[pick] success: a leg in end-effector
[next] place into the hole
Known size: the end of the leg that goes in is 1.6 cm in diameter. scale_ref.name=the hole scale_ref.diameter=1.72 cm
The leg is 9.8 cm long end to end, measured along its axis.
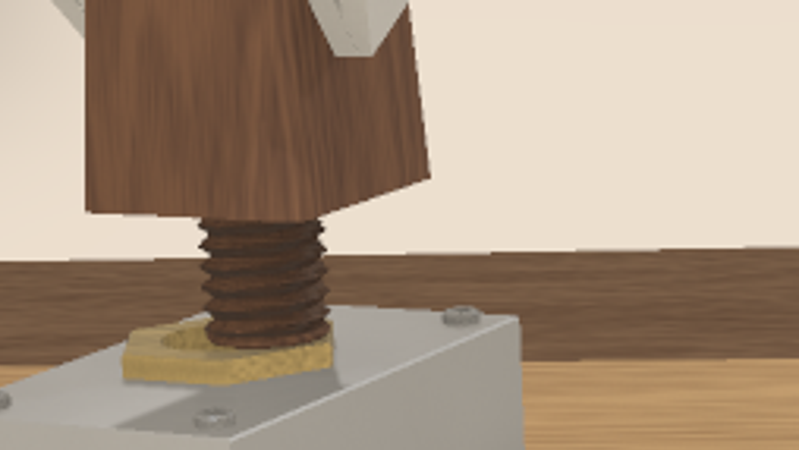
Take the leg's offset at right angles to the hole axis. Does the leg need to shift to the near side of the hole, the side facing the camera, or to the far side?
far

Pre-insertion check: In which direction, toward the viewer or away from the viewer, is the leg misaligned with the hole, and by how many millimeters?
Toward the viewer, 3.4 mm

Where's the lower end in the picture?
[268, 336]

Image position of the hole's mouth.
[228, 336]

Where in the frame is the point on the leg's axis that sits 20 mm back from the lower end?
[258, 174]

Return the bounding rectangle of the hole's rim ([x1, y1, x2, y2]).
[160, 322, 296, 351]

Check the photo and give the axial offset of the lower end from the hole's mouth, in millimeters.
0.4

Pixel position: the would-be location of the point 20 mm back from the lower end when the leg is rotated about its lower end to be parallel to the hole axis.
[258, 174]

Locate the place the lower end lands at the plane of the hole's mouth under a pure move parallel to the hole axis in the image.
[268, 339]
